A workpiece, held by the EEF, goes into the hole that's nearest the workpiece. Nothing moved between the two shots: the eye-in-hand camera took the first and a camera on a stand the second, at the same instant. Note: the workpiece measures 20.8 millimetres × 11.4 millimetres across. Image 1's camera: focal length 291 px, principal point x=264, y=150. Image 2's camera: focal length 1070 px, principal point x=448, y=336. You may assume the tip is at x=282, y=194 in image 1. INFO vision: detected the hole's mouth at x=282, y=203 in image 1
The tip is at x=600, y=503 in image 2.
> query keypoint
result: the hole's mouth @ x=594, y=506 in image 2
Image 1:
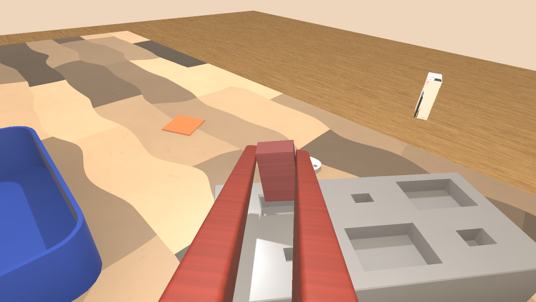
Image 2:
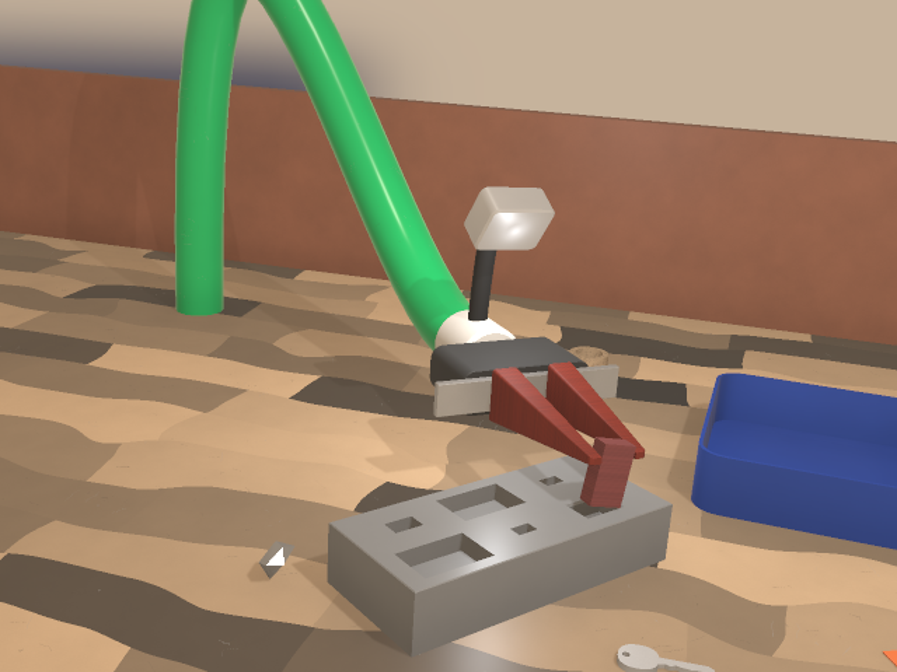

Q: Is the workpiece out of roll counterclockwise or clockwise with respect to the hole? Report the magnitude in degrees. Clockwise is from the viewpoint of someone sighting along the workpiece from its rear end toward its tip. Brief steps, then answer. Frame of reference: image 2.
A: Across its tip, its midline runs from x=584, y=502 to x=615, y=504
Matched to the hole, that would run from x=587, y=504 to x=612, y=502
So it's rolled about 14° clockwise
Final answer: 14 degrees clockwise
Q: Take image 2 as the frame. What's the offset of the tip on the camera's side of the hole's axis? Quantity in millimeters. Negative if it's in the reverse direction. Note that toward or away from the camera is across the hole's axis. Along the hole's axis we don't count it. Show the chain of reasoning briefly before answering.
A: Image 2: tip at x=600, y=503, hole at x=594, y=506
Image 1: tip at x=282, y=194, hole at x=282, y=203
Let g be the gap along the axis, d the offset away from image 2's camera, and s the offset to the right in image 2
s ≈ 2.8 mm
In image 2 it looks 1.9 mm out along the axis: 0.9 g + 0.45 d = 1.9
In image 1 it looks 5.3 mm out along the axis: 0.73 g - 0.59 d + 0.35 s = 5.3
Solving: g = 3.6 mm, d = -2.9 mm
Final answer: 2.9
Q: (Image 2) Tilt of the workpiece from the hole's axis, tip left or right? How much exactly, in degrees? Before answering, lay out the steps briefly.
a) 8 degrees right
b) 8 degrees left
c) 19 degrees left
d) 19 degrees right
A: Tip at x=600, y=503
30 mm back along its center line: x=612, y=453
If it were straight, that would be at x=605, y=455
The difference has a component of 7.2 px right
At about 1.8 px/mm, that's 7.2 / 1.8 = 4.0 mm
Its rear end leans asin(4.0 / 30) = 8° that way, so its tip points left
Final answer: b
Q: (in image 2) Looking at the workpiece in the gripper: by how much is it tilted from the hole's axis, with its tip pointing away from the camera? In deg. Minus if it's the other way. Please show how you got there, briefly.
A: Tip at x=600, y=503
30 mm back along its center line: x=612, y=453
If it were straight, that would be at x=605, y=455
The difference has a component of 3.3 px farther from the camera
At about 0.72 px/mm, that's 3.3 / 0.72 = 4.6 mm
Its rear end leans asin(4.6 / 30) = 9° that way, so its tip points closer to the camera
Final answer: -9
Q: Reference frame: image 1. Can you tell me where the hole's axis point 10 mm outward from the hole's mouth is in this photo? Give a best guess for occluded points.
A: x=283, y=191
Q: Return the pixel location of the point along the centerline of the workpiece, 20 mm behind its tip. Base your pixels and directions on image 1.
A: x=278, y=170
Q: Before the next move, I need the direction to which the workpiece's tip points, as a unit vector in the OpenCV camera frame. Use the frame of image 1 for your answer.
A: [0.14, 0.80, 0.58]
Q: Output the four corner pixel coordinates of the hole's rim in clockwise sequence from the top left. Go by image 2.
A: x=568, y=505, x=600, y=495, x=621, y=506, x=588, y=517
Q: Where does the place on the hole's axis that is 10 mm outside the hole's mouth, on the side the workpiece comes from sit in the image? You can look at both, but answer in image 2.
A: x=596, y=490
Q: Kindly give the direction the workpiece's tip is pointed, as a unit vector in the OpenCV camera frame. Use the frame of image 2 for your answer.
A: [-0.21, 0.96, 0.18]
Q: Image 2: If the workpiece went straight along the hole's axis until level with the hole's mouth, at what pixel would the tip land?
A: x=599, y=508
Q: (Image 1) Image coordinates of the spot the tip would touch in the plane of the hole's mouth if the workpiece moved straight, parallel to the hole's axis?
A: x=281, y=198
